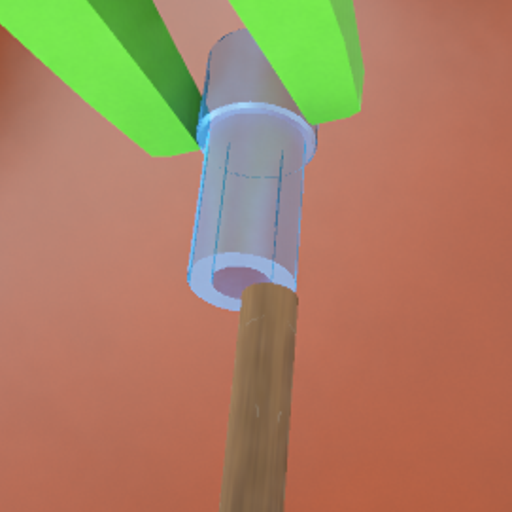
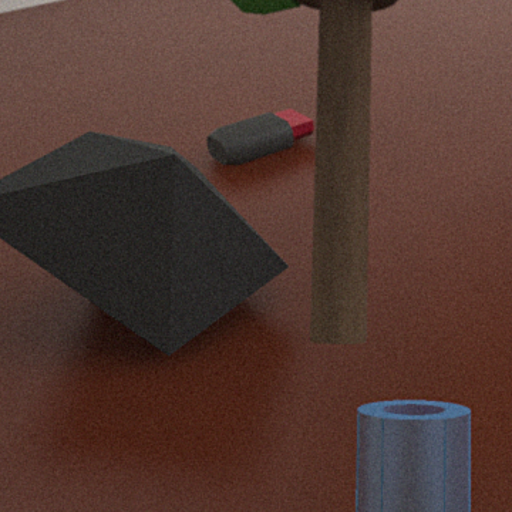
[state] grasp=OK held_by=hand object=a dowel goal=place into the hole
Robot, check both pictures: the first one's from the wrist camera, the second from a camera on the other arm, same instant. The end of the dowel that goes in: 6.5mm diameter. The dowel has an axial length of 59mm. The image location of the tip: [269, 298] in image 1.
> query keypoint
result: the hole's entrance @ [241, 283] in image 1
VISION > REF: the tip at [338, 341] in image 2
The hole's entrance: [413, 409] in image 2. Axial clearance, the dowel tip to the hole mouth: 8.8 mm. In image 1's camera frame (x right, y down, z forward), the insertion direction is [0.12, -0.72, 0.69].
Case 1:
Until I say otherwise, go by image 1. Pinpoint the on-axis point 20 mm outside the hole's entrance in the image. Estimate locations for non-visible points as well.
[225, 435]

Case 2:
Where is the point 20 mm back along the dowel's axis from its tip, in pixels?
[254, 470]

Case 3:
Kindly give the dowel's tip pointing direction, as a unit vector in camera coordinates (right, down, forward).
[0.12, -0.72, 0.69]

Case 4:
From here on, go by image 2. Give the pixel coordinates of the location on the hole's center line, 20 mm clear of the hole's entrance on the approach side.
[415, 243]

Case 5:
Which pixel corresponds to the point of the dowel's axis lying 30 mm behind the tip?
[344, 84]

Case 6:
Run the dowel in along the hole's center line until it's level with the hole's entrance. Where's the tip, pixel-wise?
[336, 421]

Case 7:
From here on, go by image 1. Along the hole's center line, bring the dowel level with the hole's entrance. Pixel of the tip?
[275, 232]

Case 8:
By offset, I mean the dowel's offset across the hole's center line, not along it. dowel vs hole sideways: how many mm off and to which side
3.6 mm, right

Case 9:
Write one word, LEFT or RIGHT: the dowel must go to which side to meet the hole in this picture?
LEFT

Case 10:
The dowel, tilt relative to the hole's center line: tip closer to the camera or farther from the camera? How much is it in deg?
0.0°

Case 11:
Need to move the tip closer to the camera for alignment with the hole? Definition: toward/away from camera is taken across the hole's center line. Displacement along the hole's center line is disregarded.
No

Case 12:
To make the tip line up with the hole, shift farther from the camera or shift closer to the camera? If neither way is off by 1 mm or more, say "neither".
Farther
